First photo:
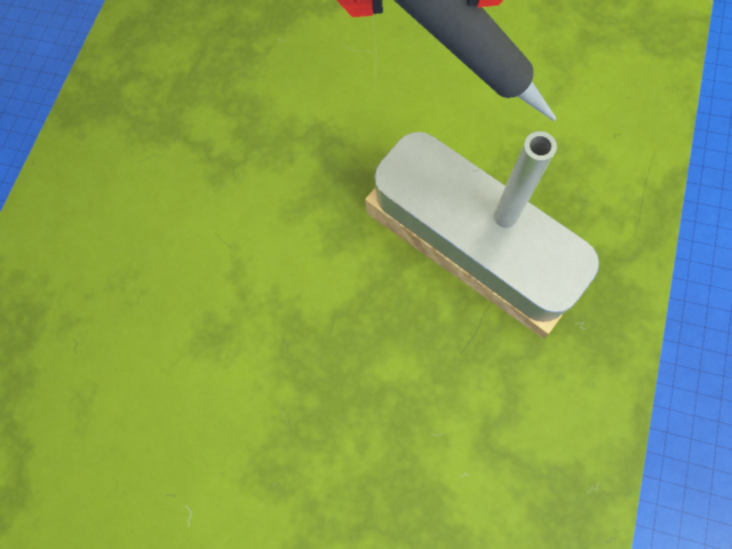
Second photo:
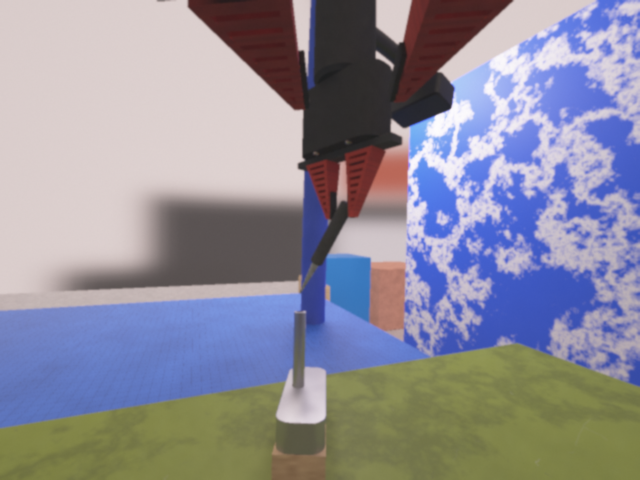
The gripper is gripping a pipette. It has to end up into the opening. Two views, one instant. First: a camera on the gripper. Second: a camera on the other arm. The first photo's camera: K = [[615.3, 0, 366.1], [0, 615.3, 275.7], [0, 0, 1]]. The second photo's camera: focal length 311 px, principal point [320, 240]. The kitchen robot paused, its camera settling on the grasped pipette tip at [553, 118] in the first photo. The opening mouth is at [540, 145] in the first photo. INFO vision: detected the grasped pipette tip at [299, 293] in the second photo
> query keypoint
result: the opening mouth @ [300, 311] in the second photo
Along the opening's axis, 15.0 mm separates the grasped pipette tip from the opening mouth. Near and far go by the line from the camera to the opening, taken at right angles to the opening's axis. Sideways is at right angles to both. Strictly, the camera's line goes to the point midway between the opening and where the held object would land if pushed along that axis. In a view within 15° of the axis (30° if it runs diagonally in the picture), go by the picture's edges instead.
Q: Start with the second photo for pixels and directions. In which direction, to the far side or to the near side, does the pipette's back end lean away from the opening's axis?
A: near side

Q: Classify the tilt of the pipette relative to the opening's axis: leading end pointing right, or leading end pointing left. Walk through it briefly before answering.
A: Leading end at [299, 293]
50 mm back along its center line: [326, 242]
If it were straight, that would be at [301, 233]
The difference has a component of 24.9 px right
At about 1.25 px/mm, that's 24.9 / 1.25 = 19.9 mm
Its back end leans asin(19.9 / 50) = 23° that way, so its leading end points left
=> left

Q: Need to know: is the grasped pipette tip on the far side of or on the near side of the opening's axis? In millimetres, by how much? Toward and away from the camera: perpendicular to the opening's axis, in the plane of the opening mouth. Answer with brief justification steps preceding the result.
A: The second photo: leading end at [299, 293], opening at [300, 311]
The first photo: leading end at [553, 118], opening at [540, 145]
Let g be the gap along the axis, d the offset away from the second photo's camera, and s the offset to the right in the second photo
s ≈ -0.8 mm
In the second photo it looks 14.7 mm out along the axis: 0.98 g + 0.19 d = 14.7
In the first photo it looks 0.0 mm across the axis (right is positive): 0.99 d - 0.12 s = 0.0
Solving: g = 15.0 mm, d = -0.1 mm
=> 0.1 mm to the near side
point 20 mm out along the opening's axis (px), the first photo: [557, 111]
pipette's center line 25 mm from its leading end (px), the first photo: [523, 87]
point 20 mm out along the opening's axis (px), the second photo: [300, 287]
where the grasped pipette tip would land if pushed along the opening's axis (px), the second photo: [299, 311]
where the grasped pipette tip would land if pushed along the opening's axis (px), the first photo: [541, 143]
